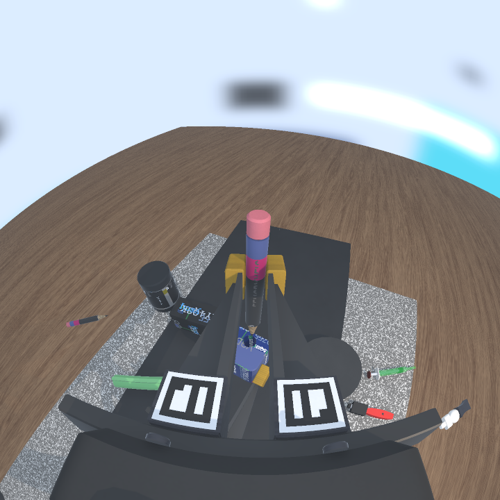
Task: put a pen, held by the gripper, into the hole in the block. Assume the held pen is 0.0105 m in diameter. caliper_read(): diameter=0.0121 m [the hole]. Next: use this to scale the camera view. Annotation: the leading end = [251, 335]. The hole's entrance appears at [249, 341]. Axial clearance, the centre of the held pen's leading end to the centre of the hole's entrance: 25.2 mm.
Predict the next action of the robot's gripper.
Shift the pen 0.002 m to the left and 0.008 m away from the viewer. Then slide it straight in.
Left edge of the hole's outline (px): [242, 341]
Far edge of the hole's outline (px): [249, 335]
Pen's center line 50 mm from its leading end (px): [254, 296]
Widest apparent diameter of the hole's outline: 14 px
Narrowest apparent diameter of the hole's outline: 12 px
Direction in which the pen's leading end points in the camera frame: [-0.02, 0.76, 0.65]
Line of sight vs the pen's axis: 28°
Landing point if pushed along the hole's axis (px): [251, 349]
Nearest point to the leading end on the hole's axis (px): [249, 326]
